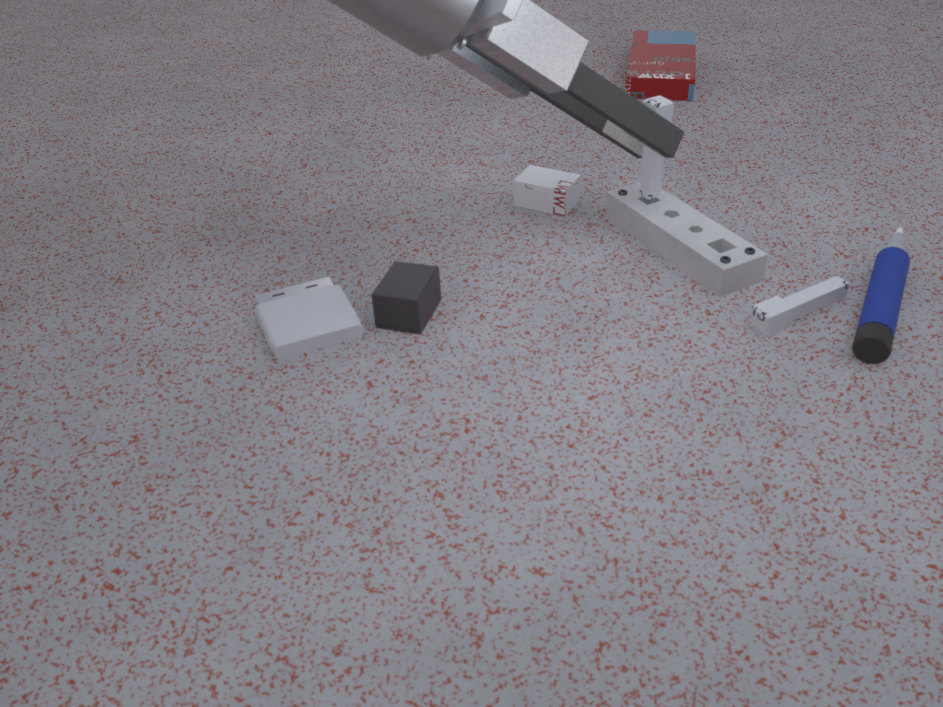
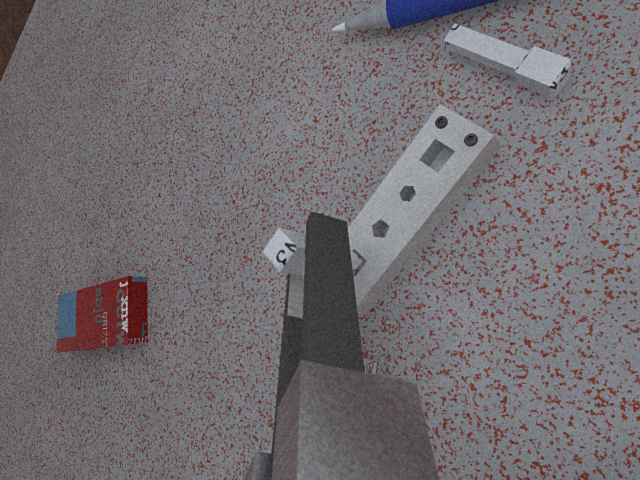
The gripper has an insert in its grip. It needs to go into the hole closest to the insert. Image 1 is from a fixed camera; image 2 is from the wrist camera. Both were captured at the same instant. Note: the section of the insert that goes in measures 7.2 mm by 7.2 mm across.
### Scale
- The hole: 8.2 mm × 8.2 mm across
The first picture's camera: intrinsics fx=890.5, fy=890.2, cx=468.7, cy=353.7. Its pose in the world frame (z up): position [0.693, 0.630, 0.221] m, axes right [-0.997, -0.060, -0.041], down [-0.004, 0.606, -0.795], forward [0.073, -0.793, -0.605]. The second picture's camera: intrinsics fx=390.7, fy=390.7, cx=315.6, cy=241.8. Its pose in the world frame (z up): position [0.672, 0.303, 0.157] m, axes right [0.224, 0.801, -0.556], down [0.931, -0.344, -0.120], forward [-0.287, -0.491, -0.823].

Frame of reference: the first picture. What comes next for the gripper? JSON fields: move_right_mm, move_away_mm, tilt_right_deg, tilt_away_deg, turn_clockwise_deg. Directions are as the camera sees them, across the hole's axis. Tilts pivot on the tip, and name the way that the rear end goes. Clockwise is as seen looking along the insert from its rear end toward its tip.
{"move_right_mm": -0.1, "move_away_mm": 0.0, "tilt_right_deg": 0, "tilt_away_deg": 0, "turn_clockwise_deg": 0}
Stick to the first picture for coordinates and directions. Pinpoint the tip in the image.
[649, 194]
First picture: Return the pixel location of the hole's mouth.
[649, 199]
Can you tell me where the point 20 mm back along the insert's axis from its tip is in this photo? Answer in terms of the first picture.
[653, 156]
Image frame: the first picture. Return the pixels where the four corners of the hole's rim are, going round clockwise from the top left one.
[637, 198], [650, 193], [660, 200], [647, 204]
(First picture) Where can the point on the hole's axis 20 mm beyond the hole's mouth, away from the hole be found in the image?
[652, 161]
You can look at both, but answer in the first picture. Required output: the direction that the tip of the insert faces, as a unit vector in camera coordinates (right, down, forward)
[0.04, 0.80, 0.60]
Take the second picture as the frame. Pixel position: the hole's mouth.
[354, 262]
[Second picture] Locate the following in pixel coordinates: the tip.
[351, 261]
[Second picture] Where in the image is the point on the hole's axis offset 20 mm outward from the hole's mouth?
[328, 258]
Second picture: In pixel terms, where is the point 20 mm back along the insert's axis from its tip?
[325, 257]
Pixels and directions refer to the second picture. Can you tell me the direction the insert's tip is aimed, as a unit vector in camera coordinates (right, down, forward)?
[0.56, 0.12, 0.82]
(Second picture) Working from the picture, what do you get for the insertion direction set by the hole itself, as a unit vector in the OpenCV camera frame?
[0.56, 0.12, 0.82]
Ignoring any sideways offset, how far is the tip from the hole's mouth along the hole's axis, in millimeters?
2.3 mm
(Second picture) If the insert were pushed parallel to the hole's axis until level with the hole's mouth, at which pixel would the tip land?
[354, 262]
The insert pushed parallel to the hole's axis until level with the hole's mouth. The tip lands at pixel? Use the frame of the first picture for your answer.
[649, 199]
